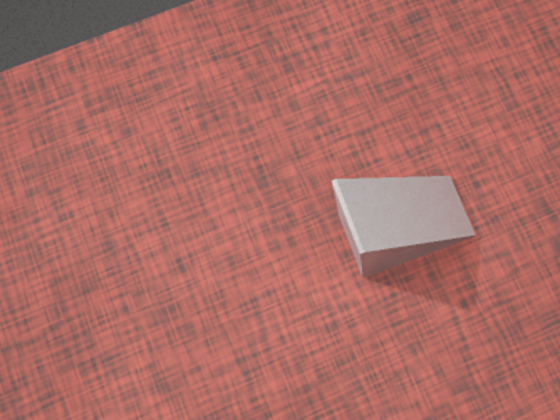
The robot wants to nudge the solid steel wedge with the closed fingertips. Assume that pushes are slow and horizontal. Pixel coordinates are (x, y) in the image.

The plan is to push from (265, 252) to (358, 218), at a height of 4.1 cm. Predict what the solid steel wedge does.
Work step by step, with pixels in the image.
In the image, it goes mostly right.
The center of mass is at (391, 223). Projected to the push's height, it's at (393, 205).
The push's line passes through the center of mass.
Pushing right, through the center of mass, slides it with almost no turn.
Answer: It slides along with almost no turn.
